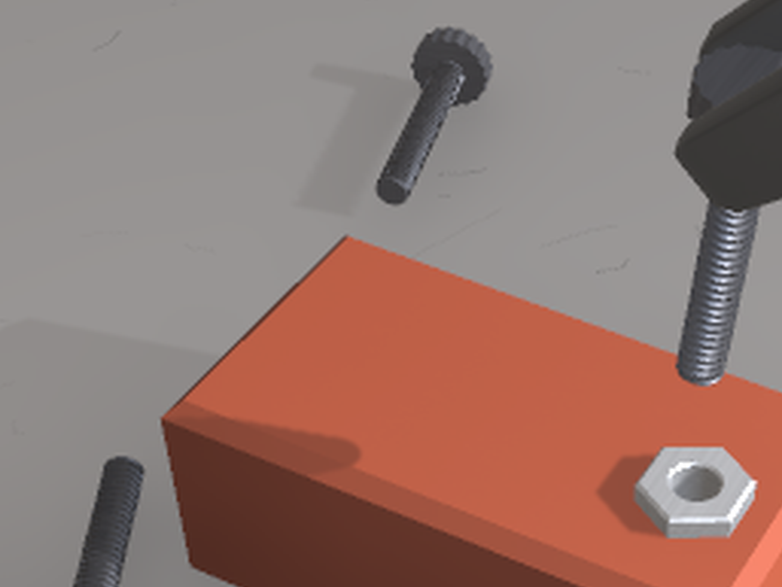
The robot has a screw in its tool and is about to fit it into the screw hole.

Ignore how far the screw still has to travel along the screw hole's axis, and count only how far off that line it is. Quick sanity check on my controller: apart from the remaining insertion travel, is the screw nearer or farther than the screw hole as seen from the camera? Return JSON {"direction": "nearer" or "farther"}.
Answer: {"direction": "nearer"}

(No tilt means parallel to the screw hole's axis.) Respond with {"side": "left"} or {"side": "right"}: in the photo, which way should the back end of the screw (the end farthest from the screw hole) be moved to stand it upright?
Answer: {"side": "left"}
